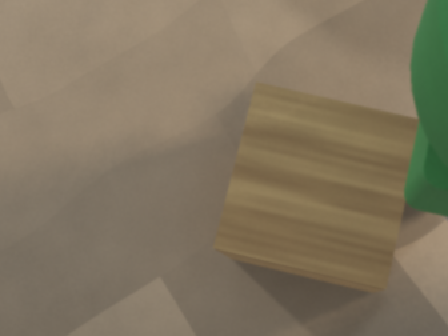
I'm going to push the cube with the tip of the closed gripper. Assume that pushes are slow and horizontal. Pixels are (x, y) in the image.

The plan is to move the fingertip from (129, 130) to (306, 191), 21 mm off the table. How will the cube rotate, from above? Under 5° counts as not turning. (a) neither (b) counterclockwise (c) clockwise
a
